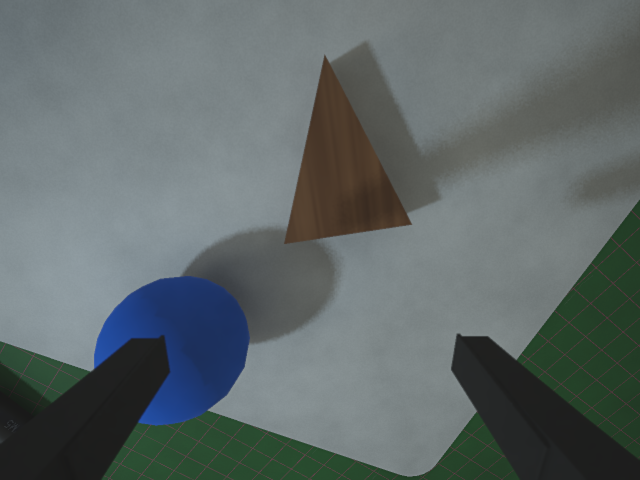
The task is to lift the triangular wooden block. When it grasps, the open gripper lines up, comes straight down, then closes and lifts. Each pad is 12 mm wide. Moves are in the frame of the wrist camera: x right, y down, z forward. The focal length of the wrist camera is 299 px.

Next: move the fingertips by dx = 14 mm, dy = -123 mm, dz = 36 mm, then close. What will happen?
The fingers miss it, and close on air.

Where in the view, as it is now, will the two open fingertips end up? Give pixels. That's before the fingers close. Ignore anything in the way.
(246, 15) and (447, 19)
